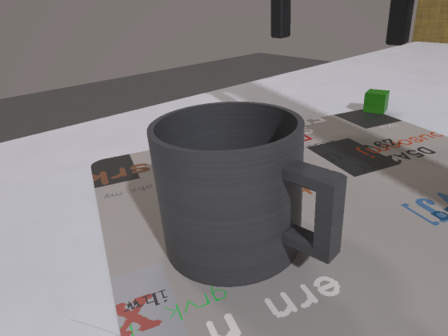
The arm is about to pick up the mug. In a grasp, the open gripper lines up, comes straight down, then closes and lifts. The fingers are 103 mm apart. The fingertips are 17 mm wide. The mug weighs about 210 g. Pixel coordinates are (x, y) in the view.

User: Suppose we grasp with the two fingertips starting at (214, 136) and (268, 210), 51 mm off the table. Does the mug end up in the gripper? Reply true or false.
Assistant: true
